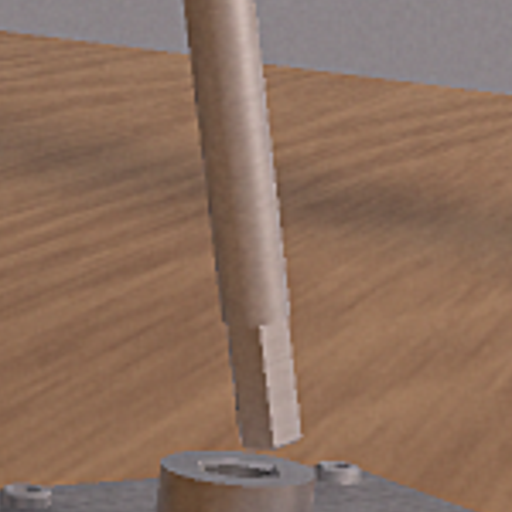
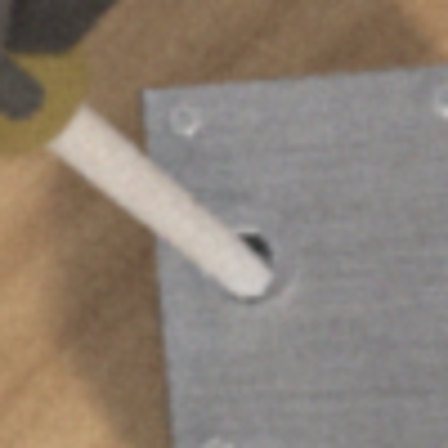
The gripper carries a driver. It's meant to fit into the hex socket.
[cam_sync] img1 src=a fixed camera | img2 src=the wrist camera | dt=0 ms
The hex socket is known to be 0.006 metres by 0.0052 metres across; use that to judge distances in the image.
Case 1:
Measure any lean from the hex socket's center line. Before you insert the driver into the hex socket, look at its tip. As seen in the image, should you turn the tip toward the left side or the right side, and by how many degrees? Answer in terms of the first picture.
The left side, 12 degrees
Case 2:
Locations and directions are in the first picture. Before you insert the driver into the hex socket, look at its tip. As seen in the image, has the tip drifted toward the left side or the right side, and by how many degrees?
The right side, 12 degrees
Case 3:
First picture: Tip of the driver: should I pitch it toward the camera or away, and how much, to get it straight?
Toward, 10°
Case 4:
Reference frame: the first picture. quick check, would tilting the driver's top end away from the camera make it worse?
no
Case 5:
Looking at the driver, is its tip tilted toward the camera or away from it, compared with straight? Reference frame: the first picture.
away
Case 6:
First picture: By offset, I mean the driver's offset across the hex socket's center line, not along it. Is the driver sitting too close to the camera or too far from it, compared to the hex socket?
Too close
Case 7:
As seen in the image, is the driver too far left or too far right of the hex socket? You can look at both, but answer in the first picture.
Too far right
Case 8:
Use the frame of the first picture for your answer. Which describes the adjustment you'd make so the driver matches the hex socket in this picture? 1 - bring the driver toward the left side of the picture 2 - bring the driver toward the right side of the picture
1
